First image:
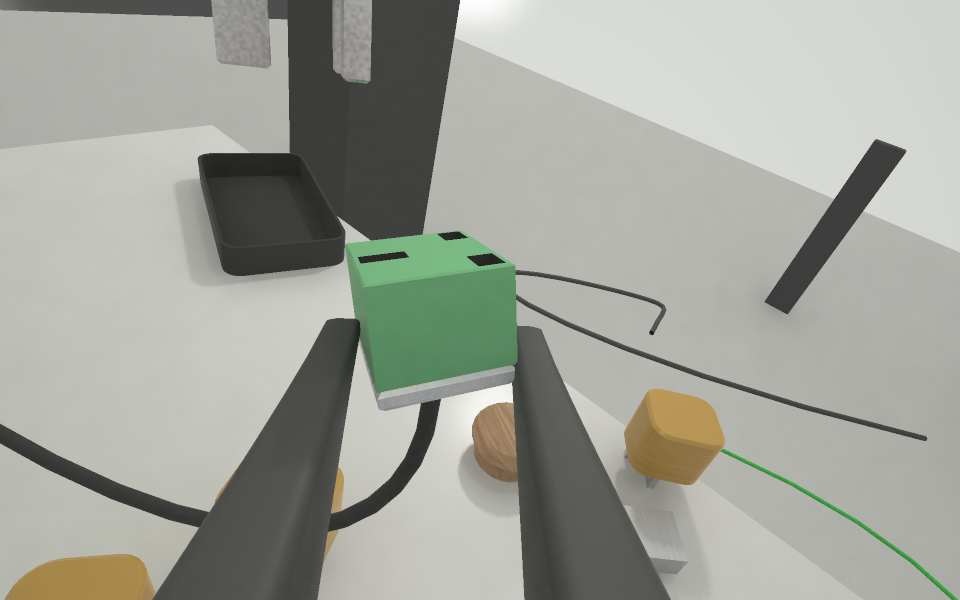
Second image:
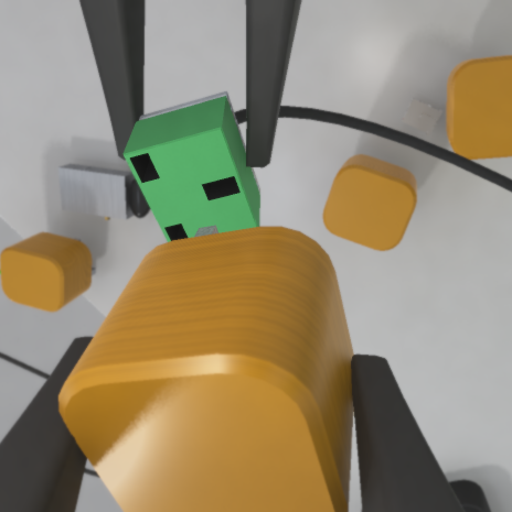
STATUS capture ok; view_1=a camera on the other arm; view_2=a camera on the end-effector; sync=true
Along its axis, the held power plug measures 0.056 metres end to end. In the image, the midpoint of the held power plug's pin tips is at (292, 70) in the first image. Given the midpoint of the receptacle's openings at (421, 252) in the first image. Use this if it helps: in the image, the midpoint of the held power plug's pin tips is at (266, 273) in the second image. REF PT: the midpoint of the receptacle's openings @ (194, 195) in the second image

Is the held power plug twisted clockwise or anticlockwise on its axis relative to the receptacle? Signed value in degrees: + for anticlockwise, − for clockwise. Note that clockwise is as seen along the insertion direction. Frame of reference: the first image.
-1
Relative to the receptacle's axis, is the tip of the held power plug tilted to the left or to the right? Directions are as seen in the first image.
left
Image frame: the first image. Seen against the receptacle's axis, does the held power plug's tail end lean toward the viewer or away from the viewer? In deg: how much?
toward, 7 deg
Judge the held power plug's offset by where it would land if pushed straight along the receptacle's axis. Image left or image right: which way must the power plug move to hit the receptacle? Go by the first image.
Image right
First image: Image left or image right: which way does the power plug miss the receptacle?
Image left
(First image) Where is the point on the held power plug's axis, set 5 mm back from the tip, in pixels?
(291, 38)
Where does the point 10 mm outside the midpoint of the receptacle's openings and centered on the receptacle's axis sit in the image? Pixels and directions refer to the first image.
(416, 201)
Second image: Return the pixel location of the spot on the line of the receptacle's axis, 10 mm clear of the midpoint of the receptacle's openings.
(191, 215)
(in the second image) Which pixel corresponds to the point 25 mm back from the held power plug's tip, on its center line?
(245, 343)
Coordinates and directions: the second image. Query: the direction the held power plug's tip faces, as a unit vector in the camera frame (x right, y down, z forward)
[0.14, -0.61, 0.78]
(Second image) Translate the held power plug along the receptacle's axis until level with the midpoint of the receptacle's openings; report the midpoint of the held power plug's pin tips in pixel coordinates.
(267, 196)
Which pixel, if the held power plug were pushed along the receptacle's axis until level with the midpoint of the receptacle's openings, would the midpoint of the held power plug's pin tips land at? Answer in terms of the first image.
(321, 257)
